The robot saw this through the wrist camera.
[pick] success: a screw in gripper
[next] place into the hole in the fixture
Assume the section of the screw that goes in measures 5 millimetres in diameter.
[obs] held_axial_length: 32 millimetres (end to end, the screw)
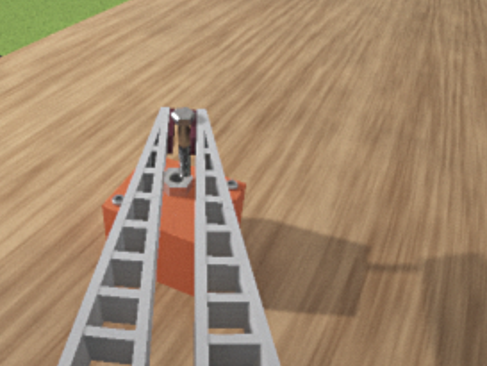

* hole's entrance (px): (176, 177)
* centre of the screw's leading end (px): (185, 174)
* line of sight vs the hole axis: 47.8°
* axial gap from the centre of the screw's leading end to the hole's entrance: 7.4 mm
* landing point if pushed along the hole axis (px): (184, 186)

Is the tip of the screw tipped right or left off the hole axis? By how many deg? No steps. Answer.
right, 3.4°

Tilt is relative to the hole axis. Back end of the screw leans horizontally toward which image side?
Left

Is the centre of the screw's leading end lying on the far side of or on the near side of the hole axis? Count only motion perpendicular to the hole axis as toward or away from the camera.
near side

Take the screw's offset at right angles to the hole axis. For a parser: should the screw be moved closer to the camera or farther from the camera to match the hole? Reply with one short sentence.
It should be moved farther from the camera.
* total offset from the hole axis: 6.8 mm
